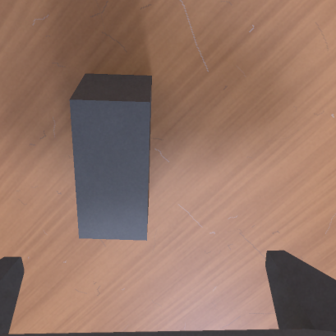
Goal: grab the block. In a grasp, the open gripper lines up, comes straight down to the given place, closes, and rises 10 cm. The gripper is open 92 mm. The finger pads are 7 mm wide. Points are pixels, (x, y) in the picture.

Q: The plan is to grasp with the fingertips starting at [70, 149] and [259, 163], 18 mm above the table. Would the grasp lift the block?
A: Yes.
